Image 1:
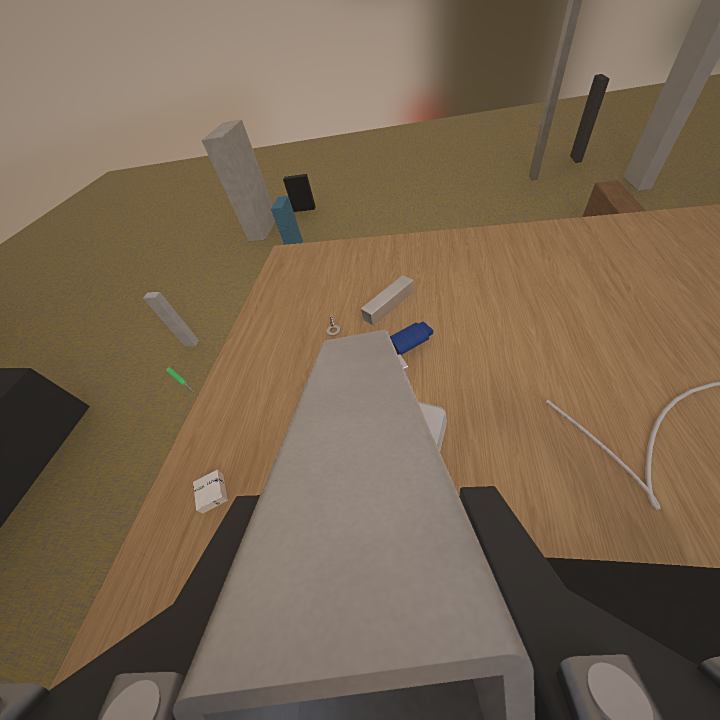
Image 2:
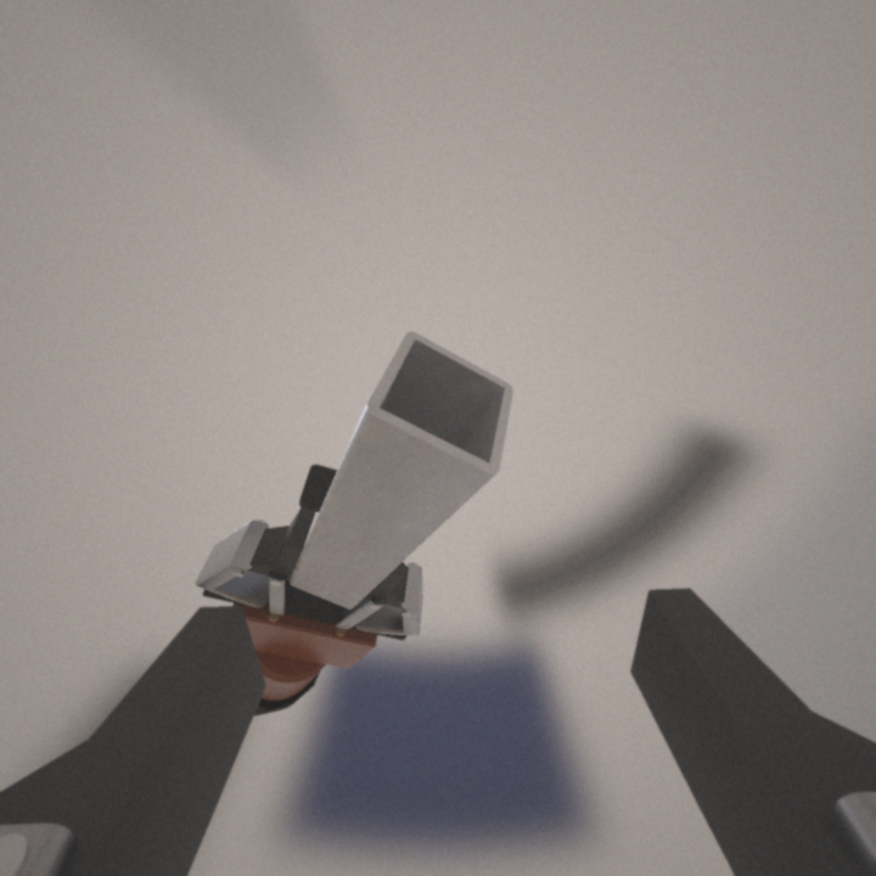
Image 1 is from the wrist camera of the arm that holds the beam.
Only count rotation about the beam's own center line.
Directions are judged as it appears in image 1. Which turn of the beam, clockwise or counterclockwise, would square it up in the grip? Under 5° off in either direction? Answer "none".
Clockwise
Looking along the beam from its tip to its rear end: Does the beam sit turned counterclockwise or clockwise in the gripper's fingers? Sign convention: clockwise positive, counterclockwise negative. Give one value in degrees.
8
